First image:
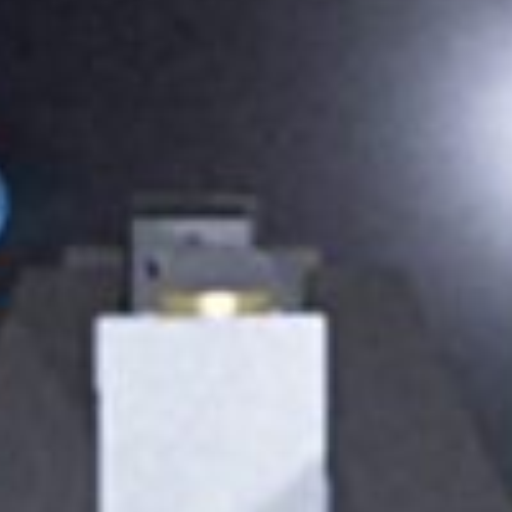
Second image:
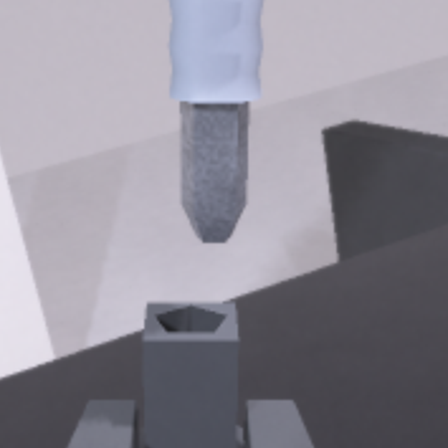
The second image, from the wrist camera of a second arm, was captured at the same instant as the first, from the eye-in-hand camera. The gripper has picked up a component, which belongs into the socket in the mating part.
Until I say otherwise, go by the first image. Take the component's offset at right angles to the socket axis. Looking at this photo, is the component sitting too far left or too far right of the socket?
It's sitting too far right.
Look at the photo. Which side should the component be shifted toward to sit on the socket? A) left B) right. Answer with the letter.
A
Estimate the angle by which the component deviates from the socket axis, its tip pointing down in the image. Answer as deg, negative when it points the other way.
-0.1
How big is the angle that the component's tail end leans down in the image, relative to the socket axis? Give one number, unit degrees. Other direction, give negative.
0.1
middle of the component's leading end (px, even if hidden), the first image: (218, 288)
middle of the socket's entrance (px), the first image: (191, 278)
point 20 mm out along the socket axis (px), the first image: (187, 298)
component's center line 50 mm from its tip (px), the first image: (216, 357)
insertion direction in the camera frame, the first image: [-0.01, -0.06, 1.00]
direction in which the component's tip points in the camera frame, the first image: [-0.02, -0.07, 1.00]
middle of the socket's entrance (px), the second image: (190, 320)
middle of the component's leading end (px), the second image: (213, 238)
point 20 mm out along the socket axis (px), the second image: (190, 172)
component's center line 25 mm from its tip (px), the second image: (215, 34)
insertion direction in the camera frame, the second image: [0.00, 0.89, 0.45]
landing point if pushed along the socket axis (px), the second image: (213, 320)
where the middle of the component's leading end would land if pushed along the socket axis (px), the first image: (218, 277)
